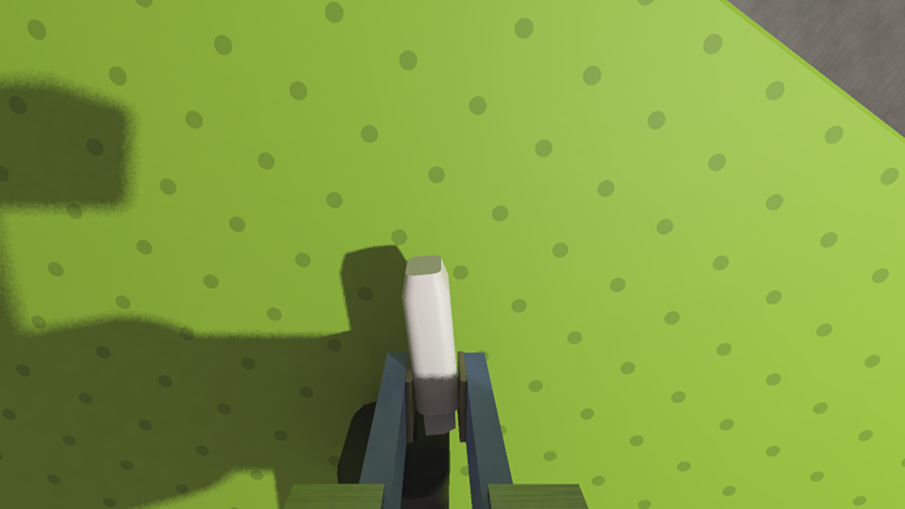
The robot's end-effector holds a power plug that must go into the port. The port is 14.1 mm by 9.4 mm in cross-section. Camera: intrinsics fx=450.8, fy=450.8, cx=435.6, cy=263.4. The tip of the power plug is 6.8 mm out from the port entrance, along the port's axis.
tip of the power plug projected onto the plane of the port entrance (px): (440, 437)
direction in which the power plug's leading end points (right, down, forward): [0.09, 0.93, 0.35]
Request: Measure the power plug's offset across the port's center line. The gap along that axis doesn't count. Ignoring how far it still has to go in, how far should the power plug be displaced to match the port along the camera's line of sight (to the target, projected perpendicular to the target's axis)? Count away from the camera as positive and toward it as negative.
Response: +4.2 mm
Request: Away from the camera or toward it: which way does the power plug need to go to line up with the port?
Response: away
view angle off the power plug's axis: 51 deg
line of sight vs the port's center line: 50 deg
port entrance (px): (402, 427)
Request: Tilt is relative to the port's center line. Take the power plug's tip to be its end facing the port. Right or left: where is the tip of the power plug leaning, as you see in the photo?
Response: right
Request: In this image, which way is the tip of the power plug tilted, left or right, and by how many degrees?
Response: Right, 7 degrees
